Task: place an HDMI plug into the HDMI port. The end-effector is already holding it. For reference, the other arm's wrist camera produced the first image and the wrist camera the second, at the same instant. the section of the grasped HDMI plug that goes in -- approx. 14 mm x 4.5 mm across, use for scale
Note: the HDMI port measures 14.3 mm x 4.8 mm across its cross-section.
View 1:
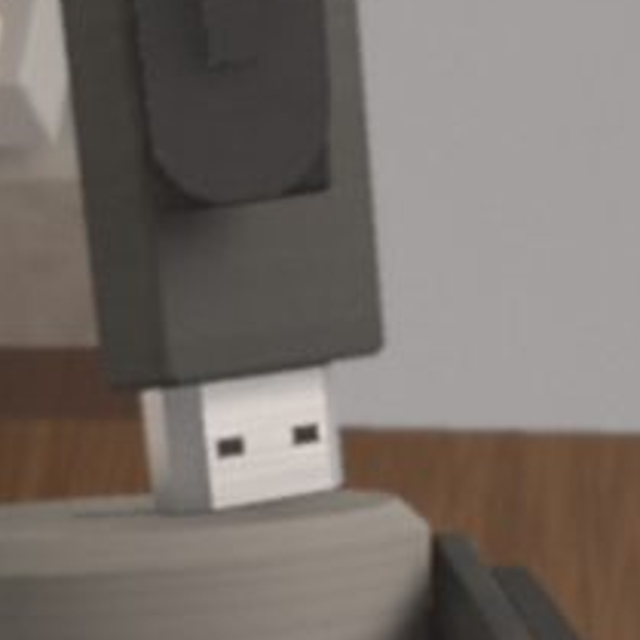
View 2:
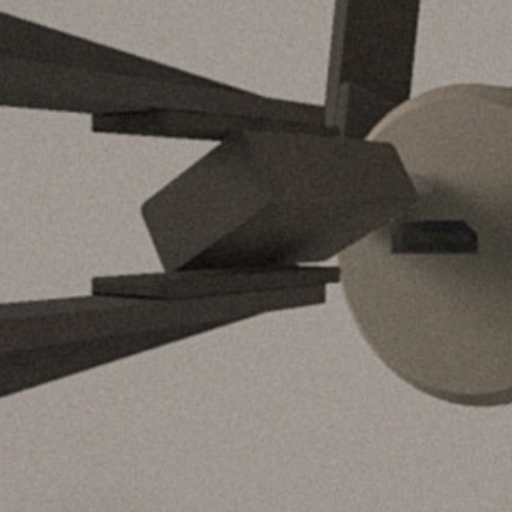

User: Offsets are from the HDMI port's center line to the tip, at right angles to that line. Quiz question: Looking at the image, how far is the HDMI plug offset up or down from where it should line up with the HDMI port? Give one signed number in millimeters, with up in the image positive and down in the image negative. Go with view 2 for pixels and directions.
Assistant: +5.2 mm
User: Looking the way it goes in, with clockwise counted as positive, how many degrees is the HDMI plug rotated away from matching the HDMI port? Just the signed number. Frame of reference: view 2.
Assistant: -28
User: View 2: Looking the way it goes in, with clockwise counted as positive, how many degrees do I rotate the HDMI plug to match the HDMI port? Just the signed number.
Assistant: +28
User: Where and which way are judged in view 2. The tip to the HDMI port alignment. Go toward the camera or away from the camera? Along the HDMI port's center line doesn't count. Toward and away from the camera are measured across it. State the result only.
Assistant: Toward
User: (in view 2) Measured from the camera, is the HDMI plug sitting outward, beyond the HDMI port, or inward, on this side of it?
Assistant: Outward
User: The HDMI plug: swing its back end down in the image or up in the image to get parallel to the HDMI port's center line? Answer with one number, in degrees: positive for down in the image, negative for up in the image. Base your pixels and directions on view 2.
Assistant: 1
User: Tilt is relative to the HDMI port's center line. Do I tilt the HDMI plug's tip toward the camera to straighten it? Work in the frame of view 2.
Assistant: Yes.
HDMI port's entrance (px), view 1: (165, 510)
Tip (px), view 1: (256, 501)
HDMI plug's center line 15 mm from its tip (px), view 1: (235, 286)
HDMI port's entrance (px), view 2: (432, 237)
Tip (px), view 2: (391, 203)
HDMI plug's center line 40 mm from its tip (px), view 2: (208, 203)
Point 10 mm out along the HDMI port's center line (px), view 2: (392, 241)
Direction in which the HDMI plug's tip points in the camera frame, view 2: [0.60, 0.00, 0.80]
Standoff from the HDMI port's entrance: 0.6 mm
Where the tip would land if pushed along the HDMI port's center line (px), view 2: (393, 203)
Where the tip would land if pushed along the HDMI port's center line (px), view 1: (257, 509)
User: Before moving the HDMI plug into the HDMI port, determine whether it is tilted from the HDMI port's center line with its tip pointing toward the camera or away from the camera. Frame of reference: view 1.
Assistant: Away
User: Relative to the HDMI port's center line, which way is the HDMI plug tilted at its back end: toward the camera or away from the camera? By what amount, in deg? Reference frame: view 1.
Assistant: Toward, 2°
